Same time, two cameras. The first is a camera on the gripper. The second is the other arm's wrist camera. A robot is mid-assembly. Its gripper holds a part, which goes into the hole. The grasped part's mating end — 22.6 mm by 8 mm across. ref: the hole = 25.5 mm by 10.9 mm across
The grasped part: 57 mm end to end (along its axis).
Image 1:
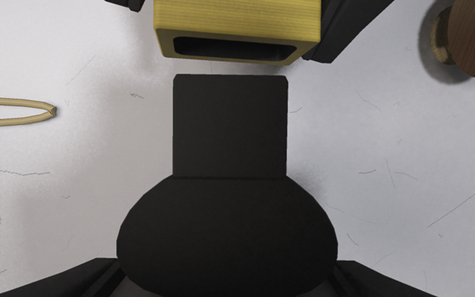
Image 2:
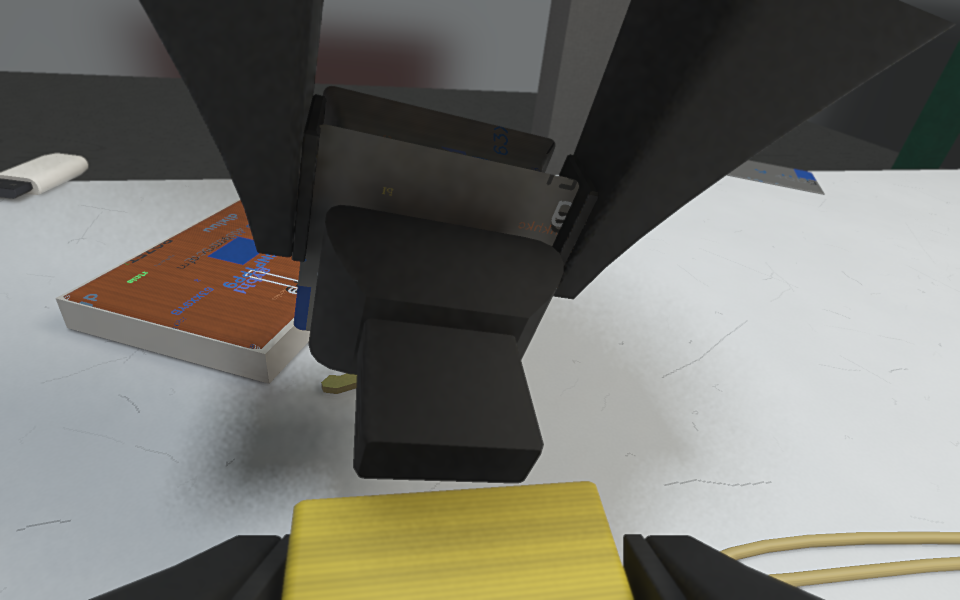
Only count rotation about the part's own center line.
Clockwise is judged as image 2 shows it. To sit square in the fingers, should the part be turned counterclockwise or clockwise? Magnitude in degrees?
0.0°
